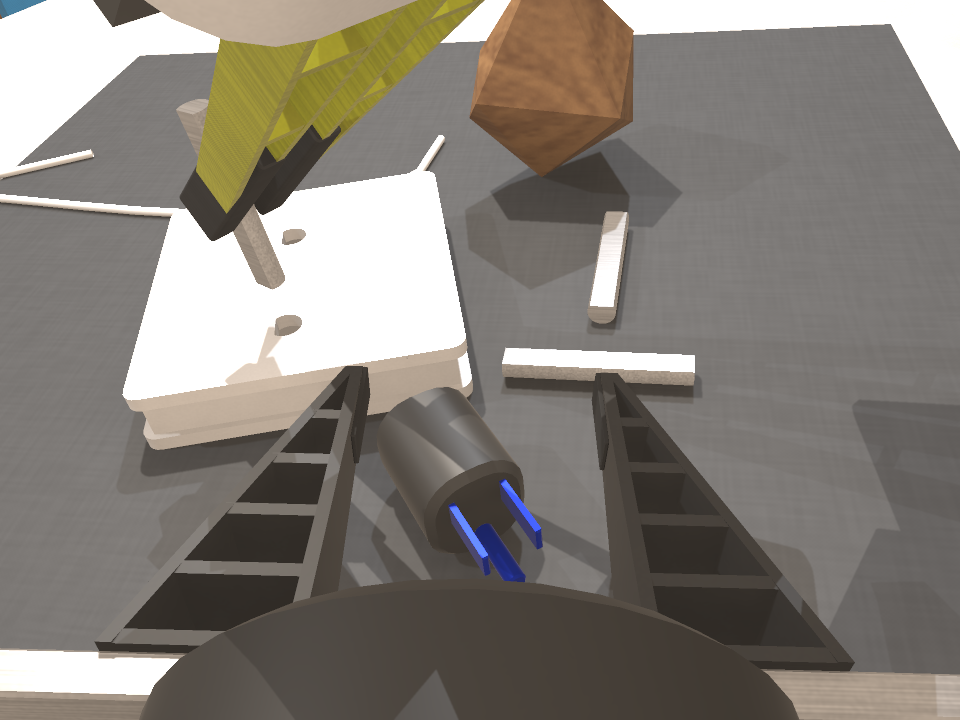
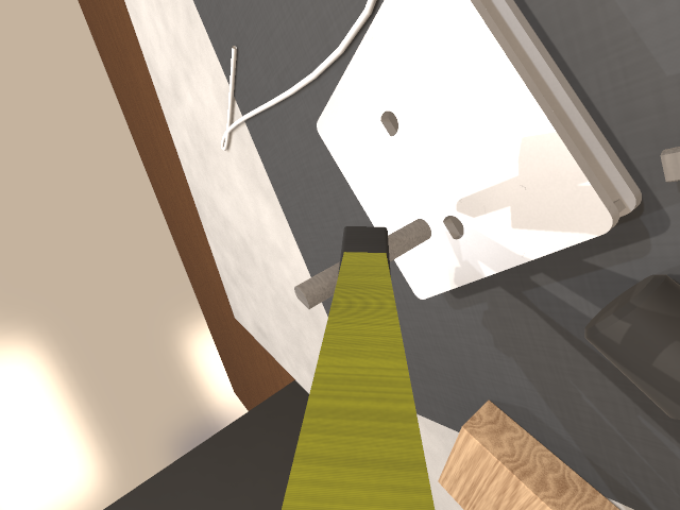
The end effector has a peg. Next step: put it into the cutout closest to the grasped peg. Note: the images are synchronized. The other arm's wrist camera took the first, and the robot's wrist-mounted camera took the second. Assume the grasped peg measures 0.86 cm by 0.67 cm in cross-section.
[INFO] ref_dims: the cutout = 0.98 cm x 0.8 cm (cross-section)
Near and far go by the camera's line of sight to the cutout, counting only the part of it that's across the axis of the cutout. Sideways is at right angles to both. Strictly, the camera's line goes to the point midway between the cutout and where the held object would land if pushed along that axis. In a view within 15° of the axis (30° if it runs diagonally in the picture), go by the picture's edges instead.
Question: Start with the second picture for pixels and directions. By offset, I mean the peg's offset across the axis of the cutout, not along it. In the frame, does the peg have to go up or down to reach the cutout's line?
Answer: It has to go down in the frame.

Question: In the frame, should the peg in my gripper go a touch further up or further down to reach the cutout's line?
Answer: down

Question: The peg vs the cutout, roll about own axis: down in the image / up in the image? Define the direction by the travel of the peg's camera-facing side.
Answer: Up

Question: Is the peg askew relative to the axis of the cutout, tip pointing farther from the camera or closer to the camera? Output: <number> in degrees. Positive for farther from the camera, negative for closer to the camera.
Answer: -5

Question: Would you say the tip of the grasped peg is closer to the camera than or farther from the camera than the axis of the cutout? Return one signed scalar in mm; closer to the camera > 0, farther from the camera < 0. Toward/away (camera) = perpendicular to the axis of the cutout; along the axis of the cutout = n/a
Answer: -1.4

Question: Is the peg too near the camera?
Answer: No

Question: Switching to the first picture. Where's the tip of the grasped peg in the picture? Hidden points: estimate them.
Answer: (270, 281)

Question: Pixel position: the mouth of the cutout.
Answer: (285, 325)

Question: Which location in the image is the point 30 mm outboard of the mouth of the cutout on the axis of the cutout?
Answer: (256, 237)

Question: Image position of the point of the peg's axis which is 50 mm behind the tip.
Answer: (197, 120)

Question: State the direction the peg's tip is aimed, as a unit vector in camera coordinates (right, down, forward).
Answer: [0.19, 0.72, 0.66]

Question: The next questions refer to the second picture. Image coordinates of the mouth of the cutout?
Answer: (453, 227)

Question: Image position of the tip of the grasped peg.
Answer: (422, 229)

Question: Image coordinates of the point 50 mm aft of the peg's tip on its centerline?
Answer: (310, 293)

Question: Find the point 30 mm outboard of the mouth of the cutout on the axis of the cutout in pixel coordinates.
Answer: (398, 259)

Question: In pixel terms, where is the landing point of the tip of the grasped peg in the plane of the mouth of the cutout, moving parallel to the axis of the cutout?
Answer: (444, 217)

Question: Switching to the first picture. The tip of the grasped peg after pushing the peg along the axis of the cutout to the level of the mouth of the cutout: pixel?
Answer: (281, 315)

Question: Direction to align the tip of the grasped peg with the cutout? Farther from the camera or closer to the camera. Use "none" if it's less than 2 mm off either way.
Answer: Closer

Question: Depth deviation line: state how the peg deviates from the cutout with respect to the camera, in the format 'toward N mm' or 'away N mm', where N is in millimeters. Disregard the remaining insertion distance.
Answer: away 5.3 mm
